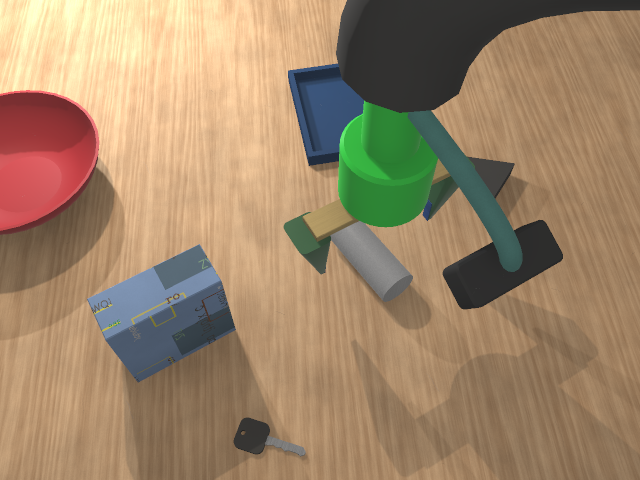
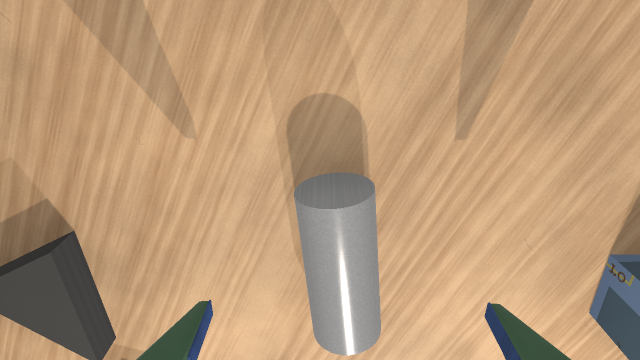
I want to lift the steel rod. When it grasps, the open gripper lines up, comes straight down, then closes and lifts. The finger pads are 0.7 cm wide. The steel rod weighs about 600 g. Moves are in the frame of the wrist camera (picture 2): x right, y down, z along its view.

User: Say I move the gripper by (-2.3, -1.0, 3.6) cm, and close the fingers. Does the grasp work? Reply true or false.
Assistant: true

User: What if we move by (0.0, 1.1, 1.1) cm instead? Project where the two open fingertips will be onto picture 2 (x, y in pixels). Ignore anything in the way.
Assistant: (219, 324) and (474, 326)

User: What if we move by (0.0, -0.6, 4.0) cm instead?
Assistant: (235, 267) and (450, 268)

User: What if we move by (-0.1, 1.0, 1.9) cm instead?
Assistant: (222, 314) and (465, 316)

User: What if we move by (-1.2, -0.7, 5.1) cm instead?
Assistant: (215, 261) and (420, 263)

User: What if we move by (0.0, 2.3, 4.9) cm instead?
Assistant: (238, 319) and (444, 321)
